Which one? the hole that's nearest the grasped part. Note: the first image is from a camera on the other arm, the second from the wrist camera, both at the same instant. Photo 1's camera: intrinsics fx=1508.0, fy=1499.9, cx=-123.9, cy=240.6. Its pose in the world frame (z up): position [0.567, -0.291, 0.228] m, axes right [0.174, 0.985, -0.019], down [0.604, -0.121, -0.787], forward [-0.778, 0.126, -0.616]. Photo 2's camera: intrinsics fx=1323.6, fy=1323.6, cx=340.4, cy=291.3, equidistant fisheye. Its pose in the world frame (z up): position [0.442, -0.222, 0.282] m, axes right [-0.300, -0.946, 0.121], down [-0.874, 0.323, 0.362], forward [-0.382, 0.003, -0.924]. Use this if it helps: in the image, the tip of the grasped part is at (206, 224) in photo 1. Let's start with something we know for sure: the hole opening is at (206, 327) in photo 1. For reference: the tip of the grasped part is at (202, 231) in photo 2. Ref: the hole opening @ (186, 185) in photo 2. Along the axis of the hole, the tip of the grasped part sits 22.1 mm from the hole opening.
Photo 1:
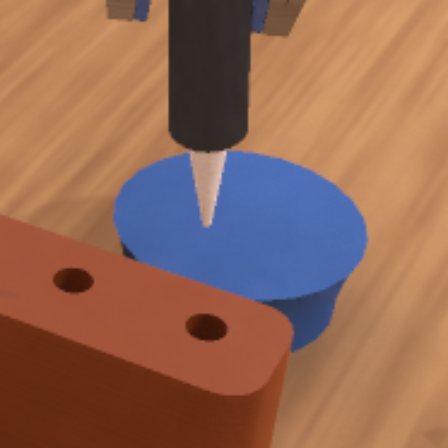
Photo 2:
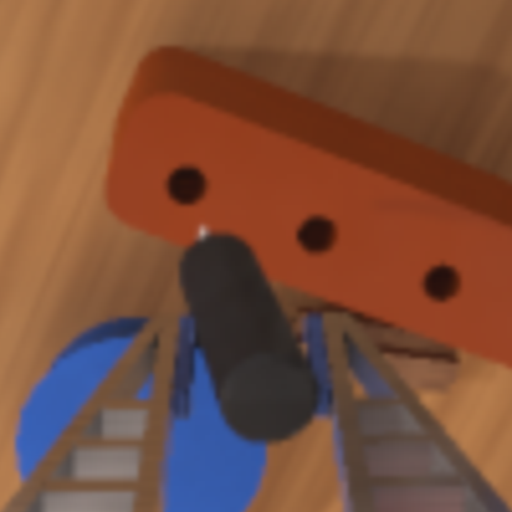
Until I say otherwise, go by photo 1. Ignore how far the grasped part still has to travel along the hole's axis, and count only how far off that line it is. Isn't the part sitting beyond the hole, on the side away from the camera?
Yes

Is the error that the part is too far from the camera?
Yes

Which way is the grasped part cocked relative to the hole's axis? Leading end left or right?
Right

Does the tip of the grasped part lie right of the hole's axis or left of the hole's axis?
Left
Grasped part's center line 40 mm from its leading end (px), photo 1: (209, 20)
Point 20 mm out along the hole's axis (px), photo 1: (219, 240)
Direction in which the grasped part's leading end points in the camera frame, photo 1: [0.12, 0.79, 0.60]
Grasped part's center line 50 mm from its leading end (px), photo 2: (249, 349)
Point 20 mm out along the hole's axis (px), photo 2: (188, 219)
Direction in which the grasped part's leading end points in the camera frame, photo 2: [-0.22, -0.36, 0.91]
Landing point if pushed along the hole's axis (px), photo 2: (200, 193)
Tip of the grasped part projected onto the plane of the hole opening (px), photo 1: (192, 320)

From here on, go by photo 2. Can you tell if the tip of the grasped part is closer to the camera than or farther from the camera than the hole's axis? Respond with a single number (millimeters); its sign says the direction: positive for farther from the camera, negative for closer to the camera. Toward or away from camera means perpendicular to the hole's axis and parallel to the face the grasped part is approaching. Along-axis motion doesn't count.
2
